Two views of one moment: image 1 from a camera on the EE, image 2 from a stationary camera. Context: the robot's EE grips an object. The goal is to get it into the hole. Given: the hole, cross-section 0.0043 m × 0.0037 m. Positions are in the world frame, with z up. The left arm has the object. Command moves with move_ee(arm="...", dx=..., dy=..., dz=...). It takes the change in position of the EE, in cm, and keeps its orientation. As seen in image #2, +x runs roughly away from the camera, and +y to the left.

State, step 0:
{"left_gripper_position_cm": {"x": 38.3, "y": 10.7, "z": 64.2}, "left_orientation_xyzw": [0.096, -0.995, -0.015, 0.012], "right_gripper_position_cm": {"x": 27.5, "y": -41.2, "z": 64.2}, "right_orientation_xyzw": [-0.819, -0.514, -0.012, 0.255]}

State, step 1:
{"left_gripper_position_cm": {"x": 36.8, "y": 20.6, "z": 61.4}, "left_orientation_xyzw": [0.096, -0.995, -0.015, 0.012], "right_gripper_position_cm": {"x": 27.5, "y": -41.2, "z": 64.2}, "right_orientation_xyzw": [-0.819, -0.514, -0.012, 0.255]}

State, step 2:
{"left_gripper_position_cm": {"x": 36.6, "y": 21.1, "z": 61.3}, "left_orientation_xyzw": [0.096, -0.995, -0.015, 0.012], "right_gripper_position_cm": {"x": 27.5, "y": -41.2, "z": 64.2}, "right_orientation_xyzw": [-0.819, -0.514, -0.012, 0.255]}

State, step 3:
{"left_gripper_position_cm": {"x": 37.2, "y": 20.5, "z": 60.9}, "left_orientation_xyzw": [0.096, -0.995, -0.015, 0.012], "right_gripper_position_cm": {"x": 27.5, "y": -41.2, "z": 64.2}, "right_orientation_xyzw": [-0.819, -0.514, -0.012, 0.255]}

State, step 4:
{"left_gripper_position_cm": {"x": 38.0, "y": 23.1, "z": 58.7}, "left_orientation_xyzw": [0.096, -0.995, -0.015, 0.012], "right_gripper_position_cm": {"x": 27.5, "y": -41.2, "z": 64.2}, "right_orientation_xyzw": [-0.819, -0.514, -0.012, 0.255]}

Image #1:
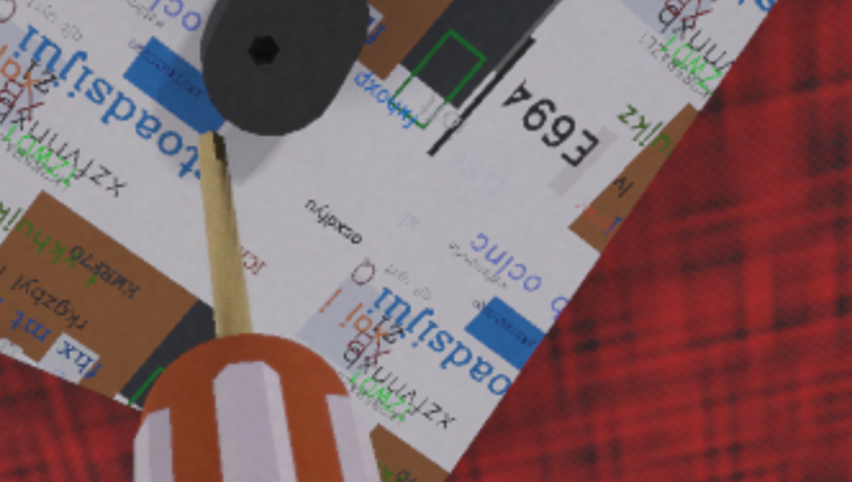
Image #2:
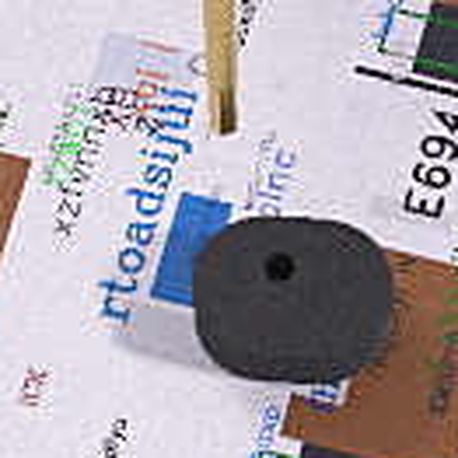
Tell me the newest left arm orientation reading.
[0.096, -0.995, -0.015, 0.012]
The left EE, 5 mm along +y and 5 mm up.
move_ee(arm="left", dx=0.0, dy=0.5, dz=0.5)
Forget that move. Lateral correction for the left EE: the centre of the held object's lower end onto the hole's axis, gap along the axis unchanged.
move_ee(arm="left", dx=-0.7, dy=-0.5, dz=0.0)
